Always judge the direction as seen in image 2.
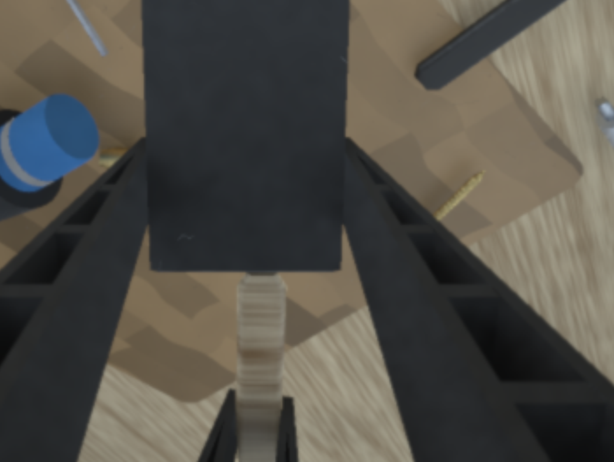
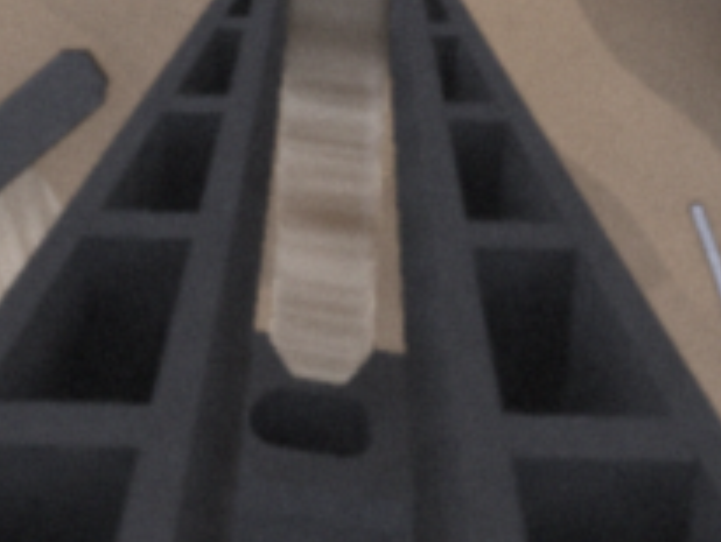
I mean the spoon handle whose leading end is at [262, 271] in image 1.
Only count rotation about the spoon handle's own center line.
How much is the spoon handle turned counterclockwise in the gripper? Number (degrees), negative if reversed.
-9
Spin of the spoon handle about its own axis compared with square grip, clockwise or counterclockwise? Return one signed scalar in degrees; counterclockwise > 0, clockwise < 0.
-9
